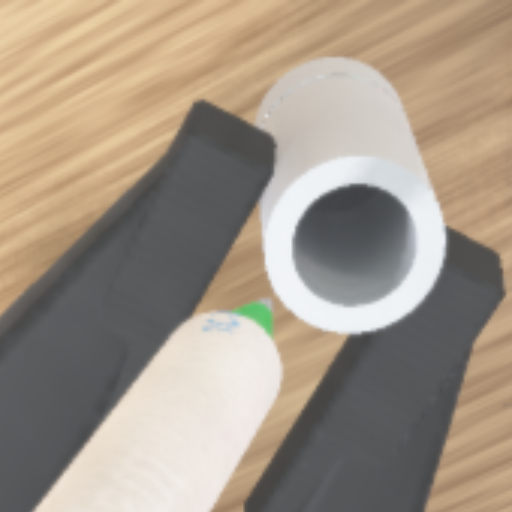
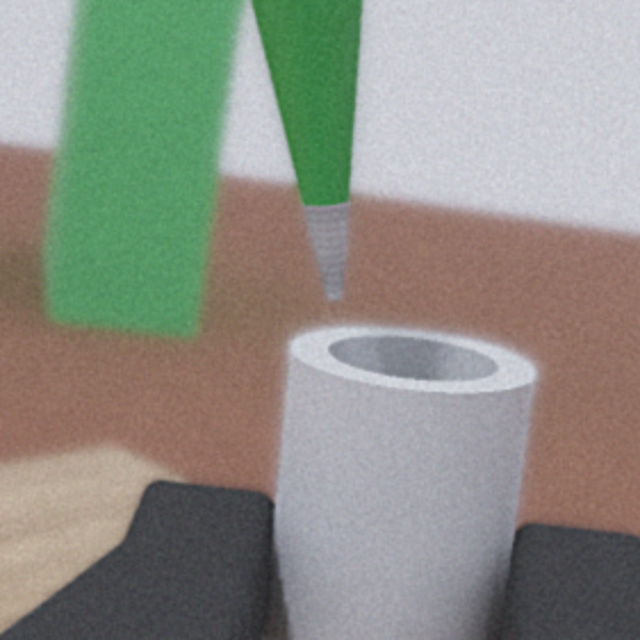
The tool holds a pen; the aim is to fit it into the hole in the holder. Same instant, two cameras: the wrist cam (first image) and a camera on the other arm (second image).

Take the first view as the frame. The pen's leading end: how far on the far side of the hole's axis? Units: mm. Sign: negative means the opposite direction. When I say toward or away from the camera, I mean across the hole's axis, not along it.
2.3
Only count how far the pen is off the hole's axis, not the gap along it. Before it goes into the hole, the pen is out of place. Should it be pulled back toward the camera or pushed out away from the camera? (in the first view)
Pulled back
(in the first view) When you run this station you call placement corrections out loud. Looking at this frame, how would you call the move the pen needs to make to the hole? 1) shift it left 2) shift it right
2
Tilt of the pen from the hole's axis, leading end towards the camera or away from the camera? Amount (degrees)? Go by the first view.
away, 4°
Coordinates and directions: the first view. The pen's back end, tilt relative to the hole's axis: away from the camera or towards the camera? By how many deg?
towards, 4°
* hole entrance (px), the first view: (354, 245)
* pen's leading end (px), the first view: (266, 303)
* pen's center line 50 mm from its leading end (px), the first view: (157, 465)
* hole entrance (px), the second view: (413, 357)
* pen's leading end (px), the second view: (334, 298)
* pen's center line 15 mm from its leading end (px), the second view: (311, 44)
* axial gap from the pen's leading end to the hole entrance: 4.9 mm
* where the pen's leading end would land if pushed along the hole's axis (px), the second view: (326, 375)
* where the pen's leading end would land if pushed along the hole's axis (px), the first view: (265, 288)
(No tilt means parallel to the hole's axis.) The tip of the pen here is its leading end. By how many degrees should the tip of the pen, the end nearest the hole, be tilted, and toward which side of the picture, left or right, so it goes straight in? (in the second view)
10° to the left
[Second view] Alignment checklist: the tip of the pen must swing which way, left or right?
left
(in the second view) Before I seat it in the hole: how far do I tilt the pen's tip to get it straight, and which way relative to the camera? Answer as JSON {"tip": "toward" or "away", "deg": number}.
{"tip": "toward", "deg": 3}
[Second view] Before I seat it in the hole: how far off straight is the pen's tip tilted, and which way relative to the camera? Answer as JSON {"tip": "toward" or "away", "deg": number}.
{"tip": "away", "deg": 3}
